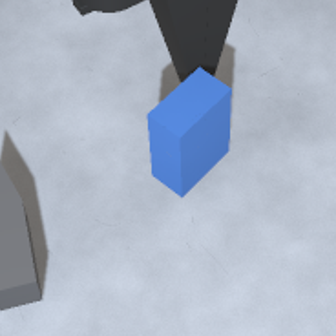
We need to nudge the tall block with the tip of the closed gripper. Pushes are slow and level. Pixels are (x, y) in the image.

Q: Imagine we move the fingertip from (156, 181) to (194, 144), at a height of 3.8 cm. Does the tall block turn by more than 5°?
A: Yes
